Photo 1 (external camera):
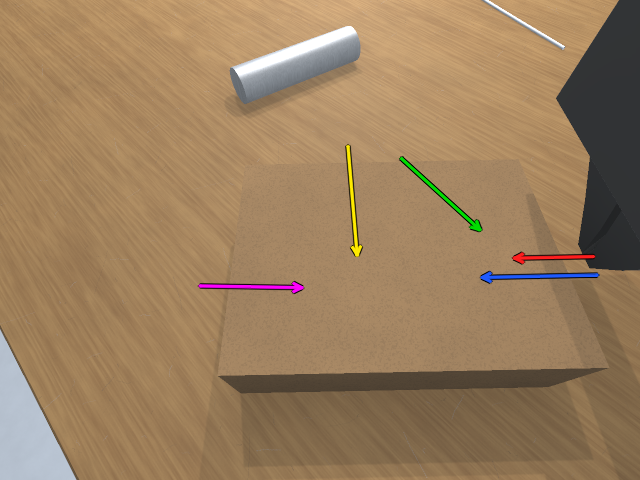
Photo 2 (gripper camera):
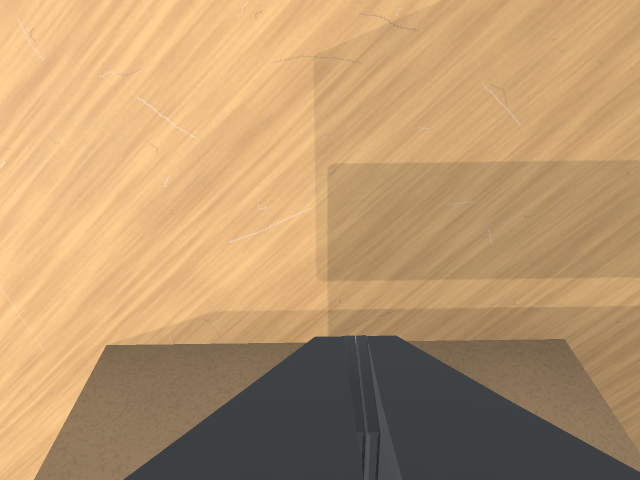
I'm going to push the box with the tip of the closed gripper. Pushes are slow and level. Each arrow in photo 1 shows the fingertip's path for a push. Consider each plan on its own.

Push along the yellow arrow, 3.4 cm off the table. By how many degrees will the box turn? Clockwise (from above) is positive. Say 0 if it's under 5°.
-10

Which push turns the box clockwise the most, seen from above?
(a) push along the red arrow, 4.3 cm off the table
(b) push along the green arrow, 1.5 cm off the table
(b)
